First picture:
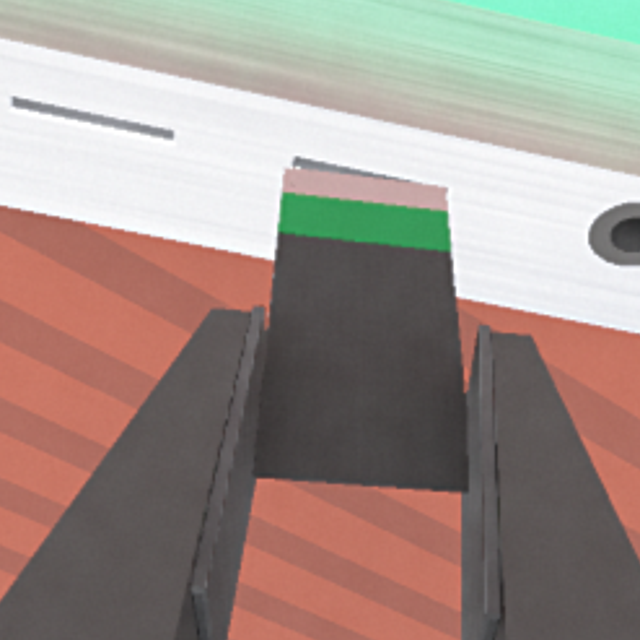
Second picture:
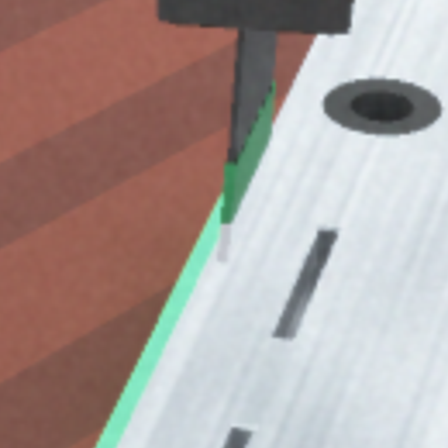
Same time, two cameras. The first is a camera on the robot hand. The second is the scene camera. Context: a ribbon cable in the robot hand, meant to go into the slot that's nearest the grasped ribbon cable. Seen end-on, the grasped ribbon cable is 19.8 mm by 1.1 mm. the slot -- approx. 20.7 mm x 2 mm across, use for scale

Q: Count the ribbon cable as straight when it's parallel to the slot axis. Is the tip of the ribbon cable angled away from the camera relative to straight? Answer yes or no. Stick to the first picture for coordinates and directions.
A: no

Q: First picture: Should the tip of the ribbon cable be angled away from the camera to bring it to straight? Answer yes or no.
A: yes

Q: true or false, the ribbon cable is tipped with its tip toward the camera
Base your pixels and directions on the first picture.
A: true

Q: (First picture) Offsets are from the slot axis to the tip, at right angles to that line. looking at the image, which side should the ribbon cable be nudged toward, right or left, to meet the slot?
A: right

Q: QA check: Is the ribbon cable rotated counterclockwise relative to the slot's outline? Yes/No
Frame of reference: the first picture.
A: Yes

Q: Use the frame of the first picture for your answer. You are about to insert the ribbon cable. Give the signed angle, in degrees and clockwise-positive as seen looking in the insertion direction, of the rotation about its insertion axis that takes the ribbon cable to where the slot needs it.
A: +2°

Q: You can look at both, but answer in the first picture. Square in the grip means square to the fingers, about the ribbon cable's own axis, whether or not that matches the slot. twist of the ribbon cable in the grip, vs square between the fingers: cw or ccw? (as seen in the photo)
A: cw

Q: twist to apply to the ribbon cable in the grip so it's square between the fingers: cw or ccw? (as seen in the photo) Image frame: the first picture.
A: ccw

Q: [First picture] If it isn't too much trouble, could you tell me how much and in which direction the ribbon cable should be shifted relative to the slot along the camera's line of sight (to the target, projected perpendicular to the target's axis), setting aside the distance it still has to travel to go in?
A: 6.1 mm away from the camera

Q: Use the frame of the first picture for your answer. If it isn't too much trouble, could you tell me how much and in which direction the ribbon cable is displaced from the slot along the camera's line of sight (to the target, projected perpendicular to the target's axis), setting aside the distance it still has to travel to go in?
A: 6.1 mm toward the camera

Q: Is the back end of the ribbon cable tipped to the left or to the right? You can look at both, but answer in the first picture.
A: right

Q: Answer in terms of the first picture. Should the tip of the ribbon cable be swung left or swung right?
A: It should be swung right.
